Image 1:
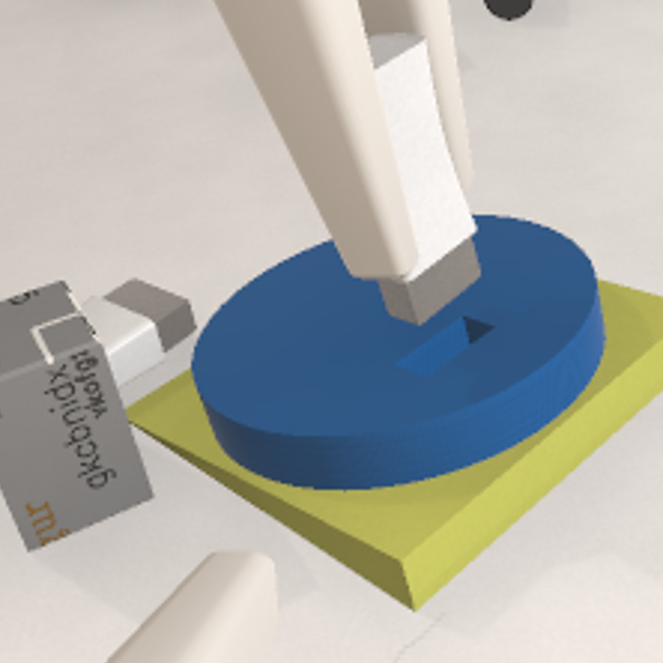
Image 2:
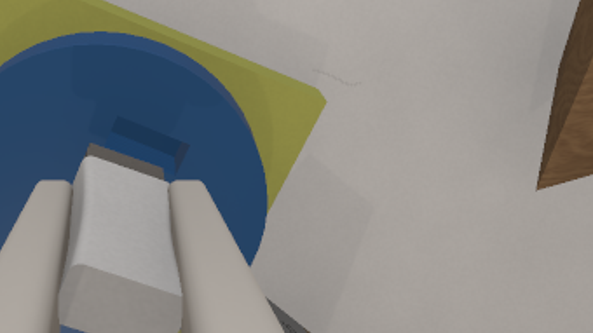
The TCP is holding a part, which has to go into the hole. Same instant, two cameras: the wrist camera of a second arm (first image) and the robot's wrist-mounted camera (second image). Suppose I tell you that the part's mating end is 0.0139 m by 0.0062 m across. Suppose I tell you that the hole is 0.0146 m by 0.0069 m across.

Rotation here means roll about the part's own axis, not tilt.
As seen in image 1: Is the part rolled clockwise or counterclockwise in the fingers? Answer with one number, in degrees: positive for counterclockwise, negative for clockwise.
-21
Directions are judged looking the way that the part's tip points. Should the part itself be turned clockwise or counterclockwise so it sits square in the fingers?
Counterclockwise
